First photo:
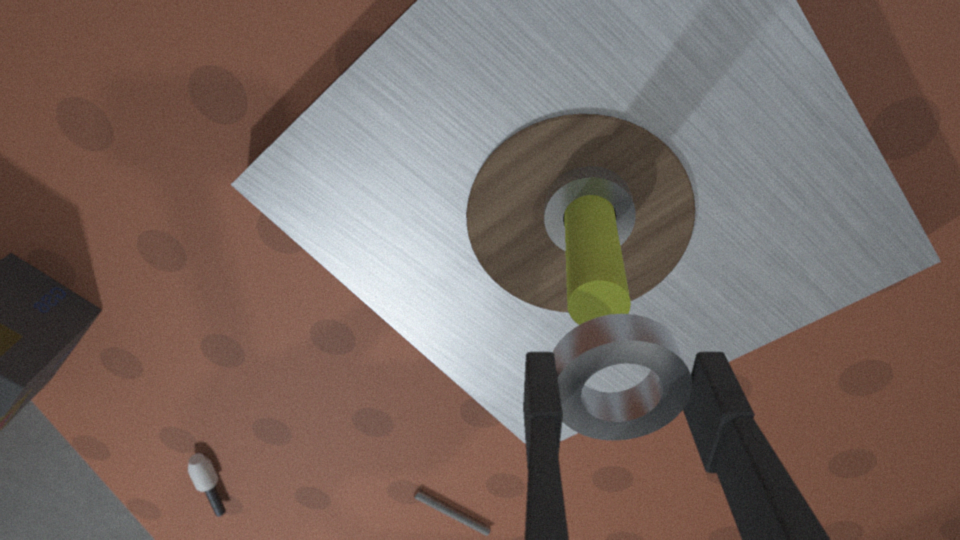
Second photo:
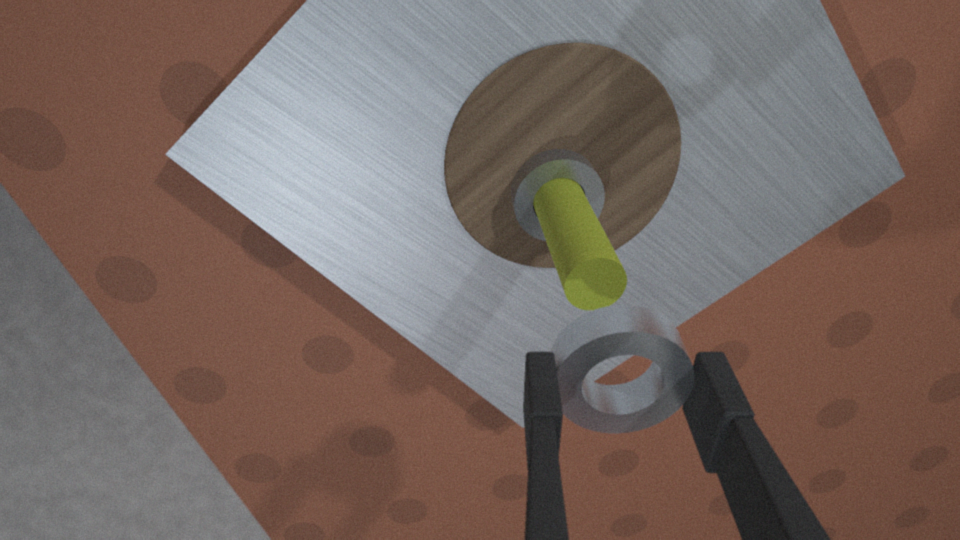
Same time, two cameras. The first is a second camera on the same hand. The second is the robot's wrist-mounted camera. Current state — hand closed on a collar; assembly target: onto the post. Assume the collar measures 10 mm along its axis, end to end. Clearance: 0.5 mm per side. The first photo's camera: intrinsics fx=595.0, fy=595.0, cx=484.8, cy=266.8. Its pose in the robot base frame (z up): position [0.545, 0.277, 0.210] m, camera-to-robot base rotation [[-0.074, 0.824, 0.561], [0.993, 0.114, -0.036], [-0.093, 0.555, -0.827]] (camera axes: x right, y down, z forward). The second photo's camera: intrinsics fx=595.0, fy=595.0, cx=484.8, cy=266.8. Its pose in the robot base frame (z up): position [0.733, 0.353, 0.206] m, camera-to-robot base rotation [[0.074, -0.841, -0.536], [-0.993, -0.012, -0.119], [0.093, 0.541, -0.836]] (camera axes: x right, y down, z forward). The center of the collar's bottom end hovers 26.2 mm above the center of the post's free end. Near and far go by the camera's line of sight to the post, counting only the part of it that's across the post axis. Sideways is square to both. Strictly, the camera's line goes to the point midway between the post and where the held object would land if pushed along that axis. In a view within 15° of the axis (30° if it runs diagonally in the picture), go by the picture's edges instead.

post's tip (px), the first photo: (598, 306)
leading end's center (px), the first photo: (614, 364)
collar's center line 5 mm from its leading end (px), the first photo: (618, 379)
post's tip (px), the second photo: (595, 285)
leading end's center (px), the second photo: (615, 357)
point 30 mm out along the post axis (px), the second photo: (628, 359)
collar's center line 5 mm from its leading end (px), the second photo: (619, 371)
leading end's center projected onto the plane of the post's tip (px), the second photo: (588, 293)
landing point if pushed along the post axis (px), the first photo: (605, 299)

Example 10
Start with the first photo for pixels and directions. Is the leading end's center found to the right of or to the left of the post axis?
right

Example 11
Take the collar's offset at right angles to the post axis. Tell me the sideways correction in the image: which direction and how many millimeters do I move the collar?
Left, 2.1 mm

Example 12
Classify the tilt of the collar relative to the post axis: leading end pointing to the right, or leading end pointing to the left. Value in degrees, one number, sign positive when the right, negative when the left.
-5.3

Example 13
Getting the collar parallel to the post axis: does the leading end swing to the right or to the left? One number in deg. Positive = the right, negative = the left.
5.3

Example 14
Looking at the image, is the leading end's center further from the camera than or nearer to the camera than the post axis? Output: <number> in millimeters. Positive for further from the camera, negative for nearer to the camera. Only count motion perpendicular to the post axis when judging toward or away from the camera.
-2.2

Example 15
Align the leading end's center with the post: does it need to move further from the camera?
yes

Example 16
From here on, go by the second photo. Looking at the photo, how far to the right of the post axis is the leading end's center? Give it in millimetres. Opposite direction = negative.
-2.6

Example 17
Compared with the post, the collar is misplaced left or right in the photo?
Left
